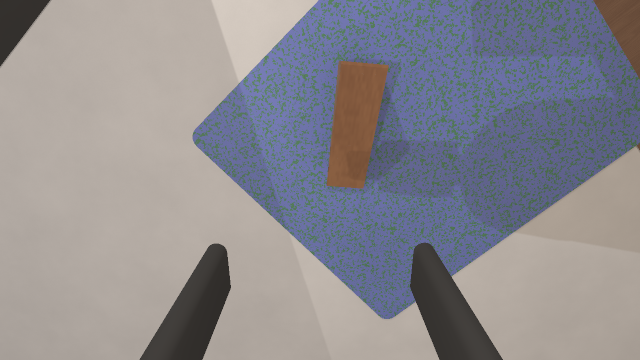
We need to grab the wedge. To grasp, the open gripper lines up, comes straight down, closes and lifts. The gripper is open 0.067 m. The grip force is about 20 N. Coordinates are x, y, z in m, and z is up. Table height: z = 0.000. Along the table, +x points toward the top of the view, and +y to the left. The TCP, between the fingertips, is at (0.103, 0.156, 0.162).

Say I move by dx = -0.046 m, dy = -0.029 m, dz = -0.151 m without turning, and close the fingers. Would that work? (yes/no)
no

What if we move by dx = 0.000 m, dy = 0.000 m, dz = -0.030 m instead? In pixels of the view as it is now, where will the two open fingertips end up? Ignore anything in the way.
(246, 231) and (394, 230)

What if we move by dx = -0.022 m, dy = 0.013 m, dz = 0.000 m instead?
(201, 318) and (373, 317)
